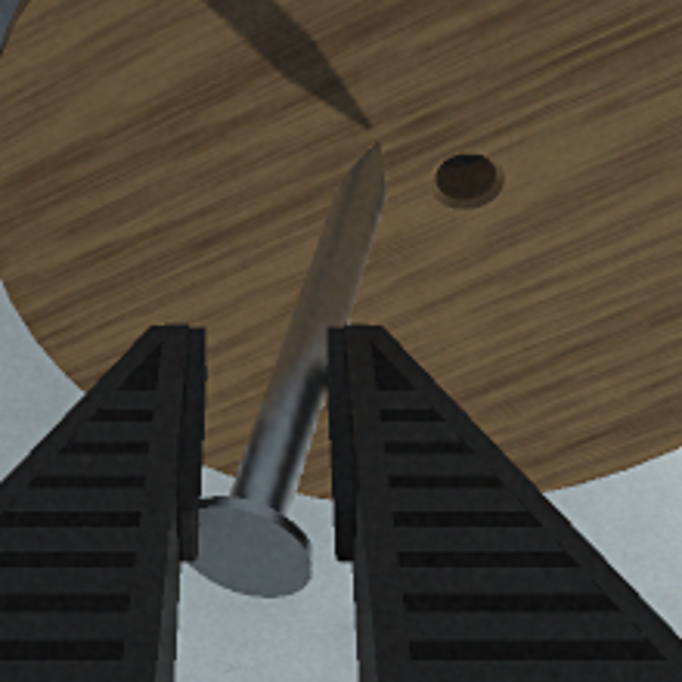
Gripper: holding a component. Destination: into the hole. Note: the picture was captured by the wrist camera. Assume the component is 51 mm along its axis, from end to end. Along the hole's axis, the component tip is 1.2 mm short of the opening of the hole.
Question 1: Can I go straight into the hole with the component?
Not yet. Tilt the component's tail end 16° right, pivoting on its leading end. Shift the component 9 mm right and 8 mm to the far side. Then slide it straight in.
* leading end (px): (377,144)
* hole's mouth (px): (466,181)
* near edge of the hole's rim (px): (463,157)
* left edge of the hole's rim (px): (436,185)
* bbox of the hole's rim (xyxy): [436, 157, 497, 204]
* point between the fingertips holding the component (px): (266,350)
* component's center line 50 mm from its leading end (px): (247,538)
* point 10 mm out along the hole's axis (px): (478,243)
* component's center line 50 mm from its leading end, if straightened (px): (422,547)
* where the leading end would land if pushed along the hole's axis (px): (376,137)
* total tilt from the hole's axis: 16°
